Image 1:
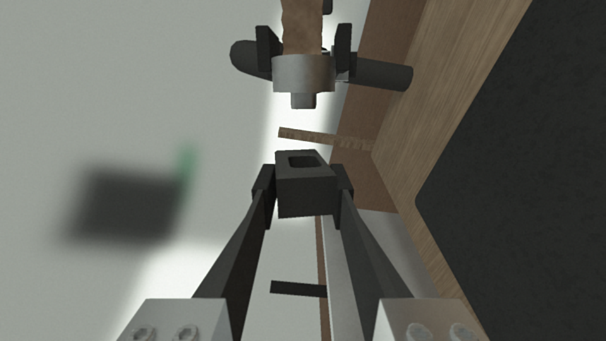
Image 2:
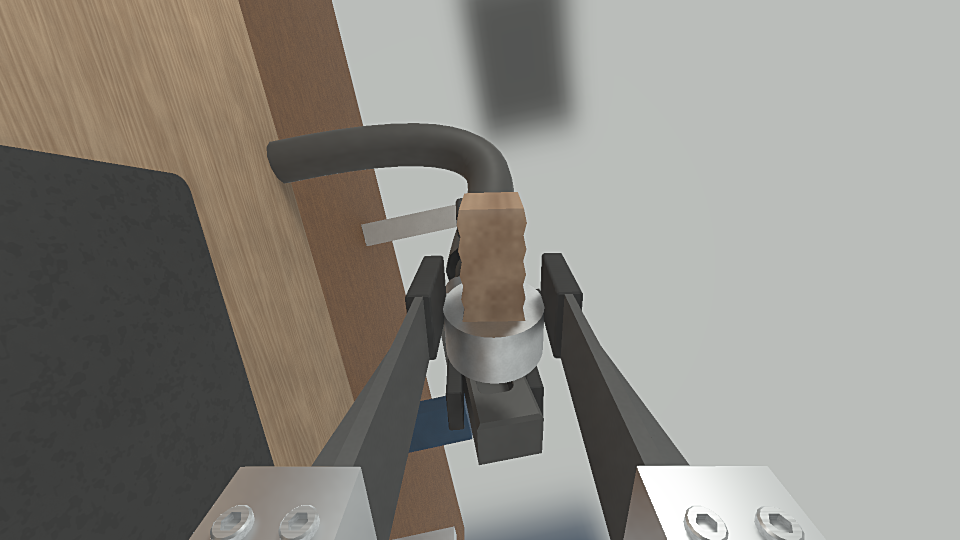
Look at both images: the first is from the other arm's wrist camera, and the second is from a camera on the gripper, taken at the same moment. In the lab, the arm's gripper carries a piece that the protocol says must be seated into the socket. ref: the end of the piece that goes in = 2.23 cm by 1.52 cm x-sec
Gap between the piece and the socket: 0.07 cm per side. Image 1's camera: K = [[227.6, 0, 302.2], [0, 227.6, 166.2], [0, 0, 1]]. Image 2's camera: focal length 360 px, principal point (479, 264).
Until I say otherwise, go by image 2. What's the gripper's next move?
Roll the piece 12.0 degrees counterclockwise, as seen from its tail end. Shift the piece 1.2 mm left and 24.0 mm farther from the camera. Then slide it straight in.
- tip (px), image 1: (304, 108)
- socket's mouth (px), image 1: (303, 160)
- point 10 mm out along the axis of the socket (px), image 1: (303, 143)
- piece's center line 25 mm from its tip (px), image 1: (304, 64)
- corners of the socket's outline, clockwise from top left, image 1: (287, 155), (314, 154), (323, 166), (290, 168)
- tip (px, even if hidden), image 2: (494, 362)
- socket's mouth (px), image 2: (492, 375)
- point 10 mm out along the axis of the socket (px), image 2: (491, 358)
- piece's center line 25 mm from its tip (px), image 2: (493, 307)
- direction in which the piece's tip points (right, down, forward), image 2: [0.03, 0.92, 0.38]
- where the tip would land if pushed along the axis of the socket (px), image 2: (495, 413)
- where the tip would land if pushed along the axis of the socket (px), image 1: (304, 150)
